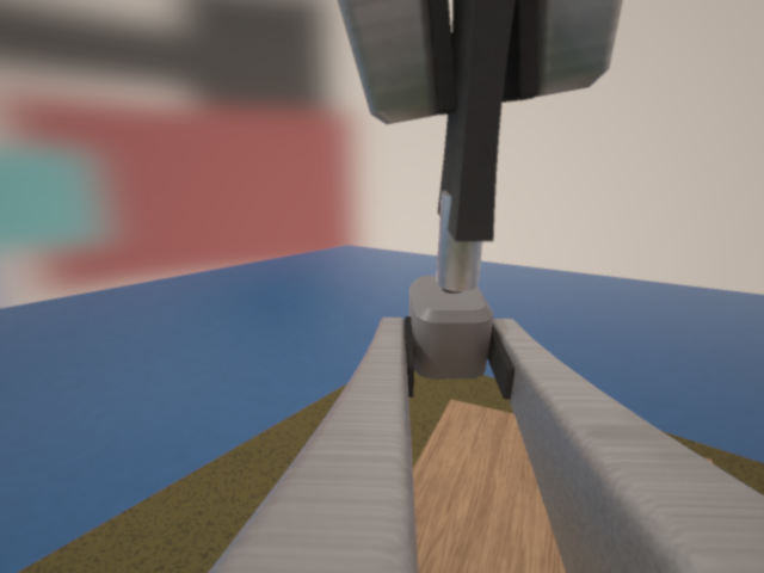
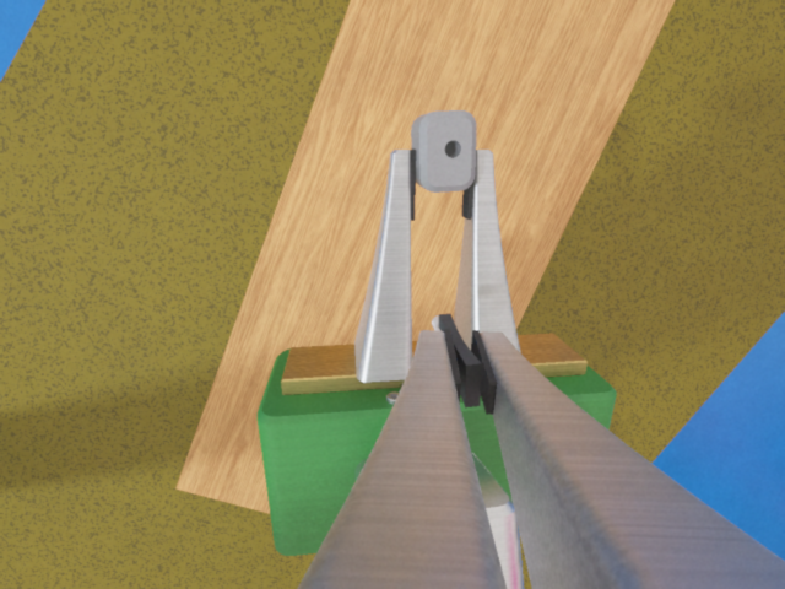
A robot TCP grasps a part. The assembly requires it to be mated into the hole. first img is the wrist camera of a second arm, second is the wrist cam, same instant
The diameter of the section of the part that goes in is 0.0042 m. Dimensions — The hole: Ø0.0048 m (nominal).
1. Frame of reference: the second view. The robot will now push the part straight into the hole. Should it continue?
No. Shift the part 7.1 mm right and 44.0 mm up in the image. Then slide it straight in.
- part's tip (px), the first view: (456, 283)
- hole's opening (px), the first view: (452, 289)
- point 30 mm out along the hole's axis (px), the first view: (463, 151)
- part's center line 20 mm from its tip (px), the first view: (476, 53)
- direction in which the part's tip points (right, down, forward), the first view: [0.00, 0.91, 0.41]
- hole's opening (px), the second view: (453, 149)
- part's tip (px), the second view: (439, 321)
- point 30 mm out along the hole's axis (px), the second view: (489, 152)
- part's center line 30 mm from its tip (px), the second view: (473, 385)
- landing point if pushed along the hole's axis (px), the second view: (424, 293)
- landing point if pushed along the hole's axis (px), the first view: (443, 438)
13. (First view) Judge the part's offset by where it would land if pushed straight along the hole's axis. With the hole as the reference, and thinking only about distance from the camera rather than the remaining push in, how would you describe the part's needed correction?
Further from the camera
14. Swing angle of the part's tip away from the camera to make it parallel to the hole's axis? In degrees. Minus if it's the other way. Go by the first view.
0.0
